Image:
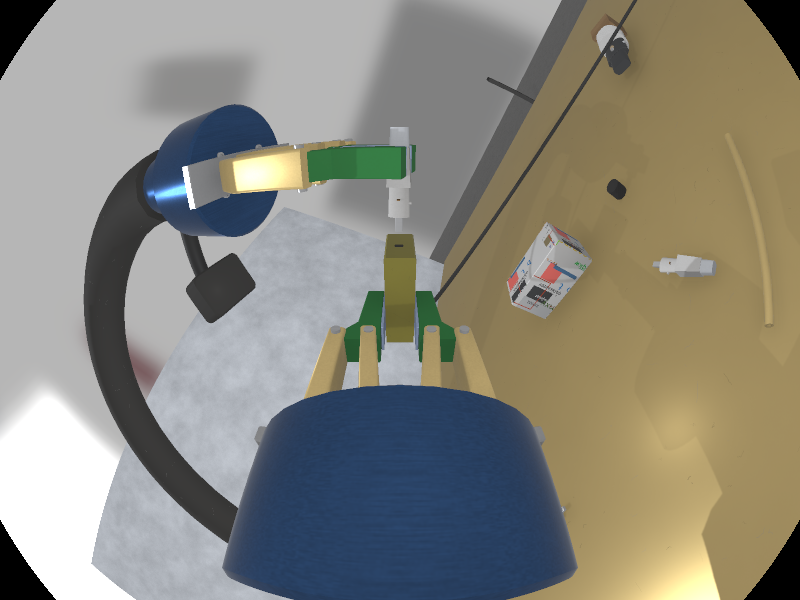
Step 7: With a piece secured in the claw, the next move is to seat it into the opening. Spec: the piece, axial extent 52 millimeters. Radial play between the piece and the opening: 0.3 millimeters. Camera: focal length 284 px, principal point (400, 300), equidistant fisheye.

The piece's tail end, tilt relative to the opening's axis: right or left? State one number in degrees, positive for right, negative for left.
0
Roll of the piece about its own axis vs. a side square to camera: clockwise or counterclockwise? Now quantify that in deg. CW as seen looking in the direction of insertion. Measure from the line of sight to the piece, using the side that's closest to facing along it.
Can't tell exactly from this view: somewhere between 51° clockwise and 9° counterclockwise. A closer look or another angle would help.
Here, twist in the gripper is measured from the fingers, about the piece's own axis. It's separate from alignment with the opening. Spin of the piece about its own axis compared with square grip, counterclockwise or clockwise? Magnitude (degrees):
Hard to tell from this view: probably between 33° clockwise and 27° counterclockwise. I'd look again from closer, or from another side.
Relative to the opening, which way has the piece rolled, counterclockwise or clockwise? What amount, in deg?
Hard to tell from this view: probably between 49° clockwise and 11° counterclockwise. A closer look or another angle would help.
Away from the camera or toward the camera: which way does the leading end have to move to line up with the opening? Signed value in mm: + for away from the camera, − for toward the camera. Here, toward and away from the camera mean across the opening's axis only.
0
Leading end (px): (398, 231)
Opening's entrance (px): (398, 245)
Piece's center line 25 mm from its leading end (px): (399, 182)
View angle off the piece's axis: 70°
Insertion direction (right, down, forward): [0.00, 0.84, 0.55]
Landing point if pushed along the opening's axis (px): (398, 245)
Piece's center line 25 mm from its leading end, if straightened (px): (398, 182)
